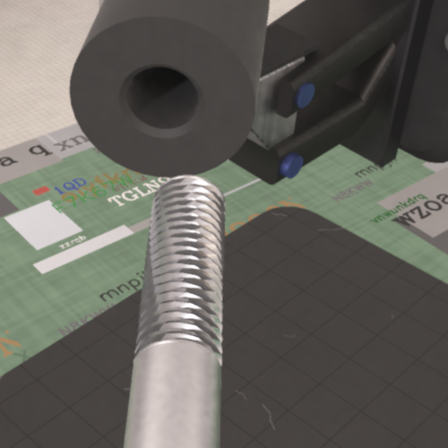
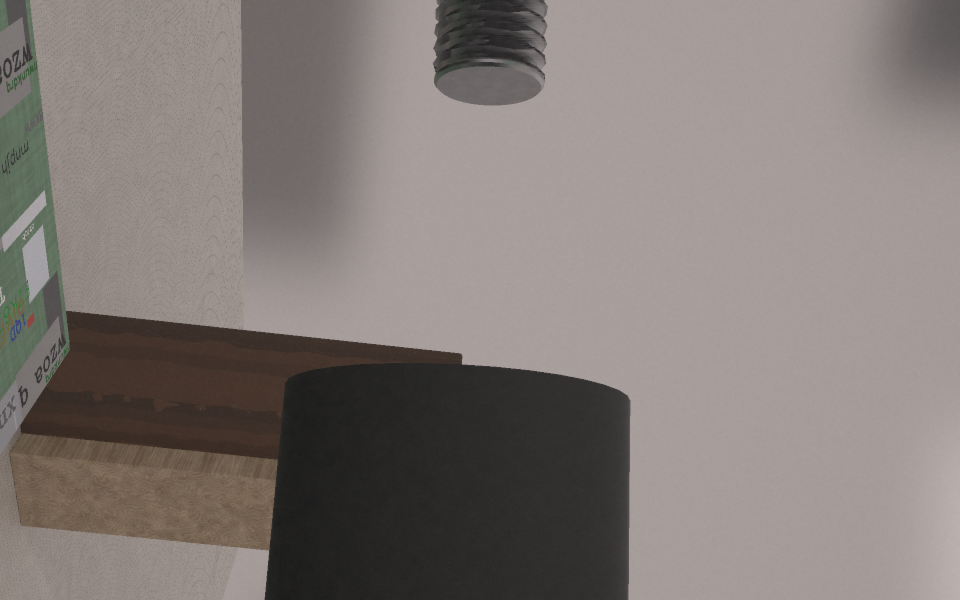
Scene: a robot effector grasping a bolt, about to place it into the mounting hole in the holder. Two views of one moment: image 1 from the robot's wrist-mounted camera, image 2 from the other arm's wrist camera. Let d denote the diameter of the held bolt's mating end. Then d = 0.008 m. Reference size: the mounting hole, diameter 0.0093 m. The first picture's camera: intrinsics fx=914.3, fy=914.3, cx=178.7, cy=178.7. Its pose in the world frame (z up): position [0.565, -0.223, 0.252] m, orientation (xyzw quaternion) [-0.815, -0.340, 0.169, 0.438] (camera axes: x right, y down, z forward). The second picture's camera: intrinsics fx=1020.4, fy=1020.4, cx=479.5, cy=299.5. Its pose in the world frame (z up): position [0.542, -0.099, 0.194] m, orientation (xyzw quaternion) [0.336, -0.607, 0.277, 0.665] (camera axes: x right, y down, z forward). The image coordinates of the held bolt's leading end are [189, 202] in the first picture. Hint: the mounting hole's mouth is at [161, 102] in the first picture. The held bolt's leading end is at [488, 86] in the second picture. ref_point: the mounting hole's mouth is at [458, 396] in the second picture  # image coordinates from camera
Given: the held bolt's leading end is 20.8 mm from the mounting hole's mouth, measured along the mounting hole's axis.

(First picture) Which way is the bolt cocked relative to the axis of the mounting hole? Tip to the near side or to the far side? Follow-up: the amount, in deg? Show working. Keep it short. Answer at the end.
Tip at [189, 202]
30 mm back along its center line: [172, 433]
If it were straight, that would be at [141, 426]
The difference has a component of 0.5 px to the far side
At about 7.68 px/mm, that's 0.5 / 7.68 = 0.1 mm
Its tail end leans asin(0.1 / 30) = 0° that way
Answer: 0°
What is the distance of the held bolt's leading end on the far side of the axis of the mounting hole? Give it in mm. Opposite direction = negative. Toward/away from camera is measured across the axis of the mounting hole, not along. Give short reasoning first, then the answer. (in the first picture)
The first picture: tip at [189, 202], mounting hole at [161, 102]
The second picture: tip at [488, 86], mounting hole at [458, 396]
Let g be the gap along the axis, d the offset away from the first picture's camera, and s the offset to the right in the first picture
s ≈ 6.0 mm
In the first picture it looks 9.5 mm out along the axis: 0.55 g + 0.84 d - 0.04 s = 9.5
In the second picture it looks 21.5 mm out along the axis: 0.99 g - 0.02 d + 0.16 s = 21.5
Solving: g = 20.7 mm, d = -2.0 mm
Answer: -2.0
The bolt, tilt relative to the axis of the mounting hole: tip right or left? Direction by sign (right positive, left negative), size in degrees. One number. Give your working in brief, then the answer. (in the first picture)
Tip at [189, 202]
30 mm back along its center line: [172, 433]
If it were straight, that would be at [141, 426]
The difference has a component of 31.7 px right
At about 12.21 px/mm, that's 31.7 / 12.21 = 2.6 mm
Its tail end leans asin(2.6 / 30) = 5° that way, so its tip points left
Answer: -5
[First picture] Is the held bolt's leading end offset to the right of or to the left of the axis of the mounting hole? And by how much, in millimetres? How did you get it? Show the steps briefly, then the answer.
Tip at [189, 202], mounting hole at [161, 102]
Gap along the axis ≈ 20.8 mm
Pushed straight in, it lands at [210, 100]
Its miss has a component of 47.1 px right
Scale that way ≈ 7.91 px/mm
Offset = 47.1 / 7.91 = 6.0 mm
Answer: right, 6.0 mm
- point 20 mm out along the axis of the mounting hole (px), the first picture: [133, 198]
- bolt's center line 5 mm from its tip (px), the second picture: [491, 19]
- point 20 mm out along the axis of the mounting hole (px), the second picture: [471, 132]
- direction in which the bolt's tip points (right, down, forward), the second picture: [-0.03, 0.99, -0.17]
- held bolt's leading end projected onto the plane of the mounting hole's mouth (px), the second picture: [474, 382]
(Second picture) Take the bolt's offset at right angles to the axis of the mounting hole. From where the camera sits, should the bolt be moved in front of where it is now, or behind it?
behind
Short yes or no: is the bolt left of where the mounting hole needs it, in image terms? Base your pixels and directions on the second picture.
No
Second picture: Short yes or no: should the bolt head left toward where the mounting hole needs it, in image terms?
Yes
